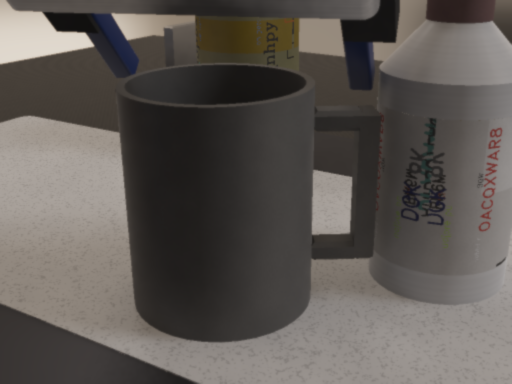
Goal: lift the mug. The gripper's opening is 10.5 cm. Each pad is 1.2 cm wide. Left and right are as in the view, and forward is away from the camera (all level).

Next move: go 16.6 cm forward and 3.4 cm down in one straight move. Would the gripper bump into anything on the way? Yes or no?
No
